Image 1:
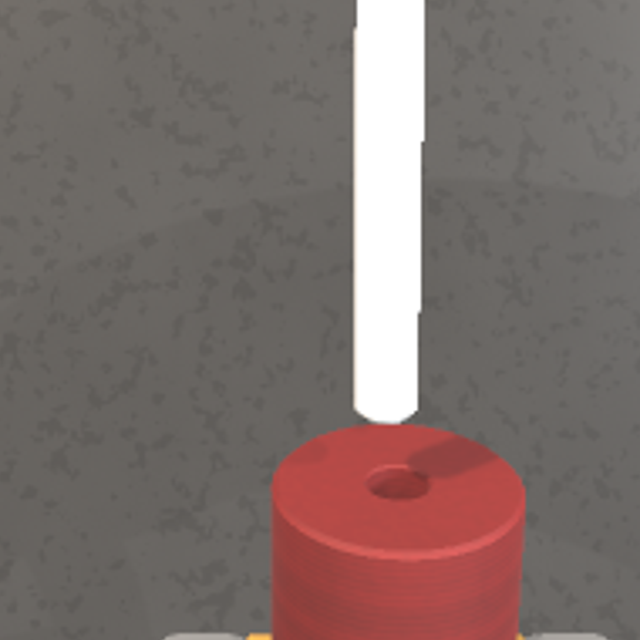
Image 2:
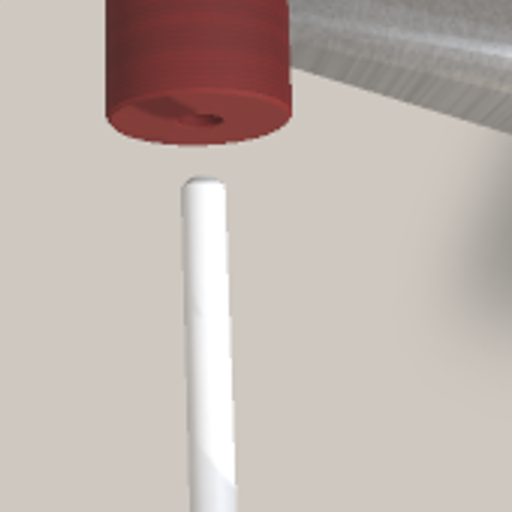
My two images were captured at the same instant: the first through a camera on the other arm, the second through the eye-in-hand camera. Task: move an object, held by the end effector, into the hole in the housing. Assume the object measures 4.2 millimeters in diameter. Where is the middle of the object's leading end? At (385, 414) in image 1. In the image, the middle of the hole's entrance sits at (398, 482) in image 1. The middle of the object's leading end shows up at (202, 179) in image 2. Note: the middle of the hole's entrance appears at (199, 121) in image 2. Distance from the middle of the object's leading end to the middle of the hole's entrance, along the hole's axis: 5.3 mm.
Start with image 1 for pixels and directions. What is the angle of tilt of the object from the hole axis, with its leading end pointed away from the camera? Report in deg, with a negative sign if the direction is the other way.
1

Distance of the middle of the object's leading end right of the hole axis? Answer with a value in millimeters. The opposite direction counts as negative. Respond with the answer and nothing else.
-1
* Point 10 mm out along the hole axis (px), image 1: (401, 349)
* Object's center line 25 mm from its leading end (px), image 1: (389, 52)
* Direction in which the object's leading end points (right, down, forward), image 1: [0.01, 0.95, 0.31]
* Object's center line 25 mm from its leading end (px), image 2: (211, 451)
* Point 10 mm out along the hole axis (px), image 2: (201, 225)
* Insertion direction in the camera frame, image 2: [-0.01, -0.98, 0.22]
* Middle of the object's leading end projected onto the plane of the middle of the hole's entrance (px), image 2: (201, 124)
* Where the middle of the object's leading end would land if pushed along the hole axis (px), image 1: (383, 484)

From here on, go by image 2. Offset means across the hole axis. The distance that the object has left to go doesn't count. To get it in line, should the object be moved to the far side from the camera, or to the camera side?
To the camera side, 1 mm.

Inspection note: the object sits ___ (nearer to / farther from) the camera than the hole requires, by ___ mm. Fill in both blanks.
Farther from, 1 mm
